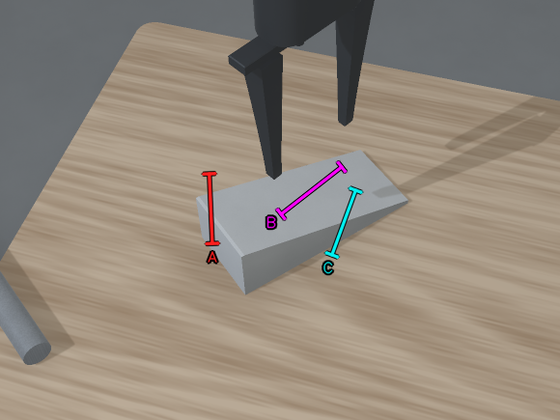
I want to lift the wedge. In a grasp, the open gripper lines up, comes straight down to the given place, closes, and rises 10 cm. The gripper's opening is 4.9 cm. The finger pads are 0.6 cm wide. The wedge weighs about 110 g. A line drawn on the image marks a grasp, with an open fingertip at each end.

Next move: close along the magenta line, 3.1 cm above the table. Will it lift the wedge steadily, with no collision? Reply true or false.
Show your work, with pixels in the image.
Open fingertips: [281, 214] and [341, 166]
Way in: clear.
Between the pads: nothing. They close 0.3 cm short of it.
Answer: false
